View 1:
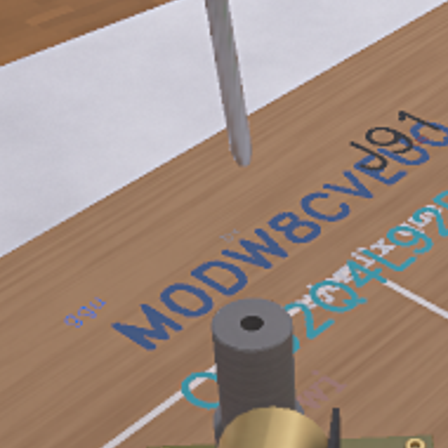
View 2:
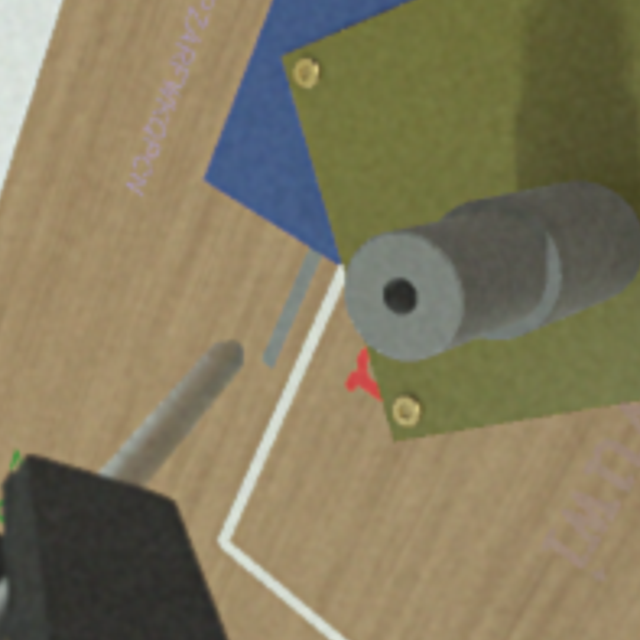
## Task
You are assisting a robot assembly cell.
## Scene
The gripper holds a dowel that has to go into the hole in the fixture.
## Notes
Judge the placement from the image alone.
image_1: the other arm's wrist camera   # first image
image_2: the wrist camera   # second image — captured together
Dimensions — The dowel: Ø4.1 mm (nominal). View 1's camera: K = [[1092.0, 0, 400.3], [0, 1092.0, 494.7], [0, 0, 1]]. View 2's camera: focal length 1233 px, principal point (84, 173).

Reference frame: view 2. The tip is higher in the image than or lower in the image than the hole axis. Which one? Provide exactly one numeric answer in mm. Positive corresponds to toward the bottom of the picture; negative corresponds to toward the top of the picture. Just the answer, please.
0

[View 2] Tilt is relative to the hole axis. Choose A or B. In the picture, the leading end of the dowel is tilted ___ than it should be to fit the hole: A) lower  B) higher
B

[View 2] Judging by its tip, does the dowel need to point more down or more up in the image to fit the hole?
down

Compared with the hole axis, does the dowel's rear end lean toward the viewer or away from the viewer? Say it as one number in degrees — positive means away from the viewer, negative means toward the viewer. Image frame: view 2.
-6

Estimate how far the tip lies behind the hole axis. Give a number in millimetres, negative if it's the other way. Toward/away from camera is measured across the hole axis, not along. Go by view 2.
1
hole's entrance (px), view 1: (251, 323)
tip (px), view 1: (244, 164)
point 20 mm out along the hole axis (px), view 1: (246, 246)
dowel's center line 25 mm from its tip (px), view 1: (220, 22)
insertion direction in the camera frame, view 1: [-0.05, 0.64, 0.76]
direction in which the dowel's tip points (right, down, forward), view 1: [0.09, 0.83, 0.54]
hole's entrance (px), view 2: (400, 296)
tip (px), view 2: (233, 349)
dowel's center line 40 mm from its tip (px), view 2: (56, 556)
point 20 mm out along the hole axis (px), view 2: (323, 319)
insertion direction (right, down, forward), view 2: [0.66, -0.06, 0.75]
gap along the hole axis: 39 mm
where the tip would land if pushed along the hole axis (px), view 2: (396, 299)
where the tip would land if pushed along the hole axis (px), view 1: (255, 322)

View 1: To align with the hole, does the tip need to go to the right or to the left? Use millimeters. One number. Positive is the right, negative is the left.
-1
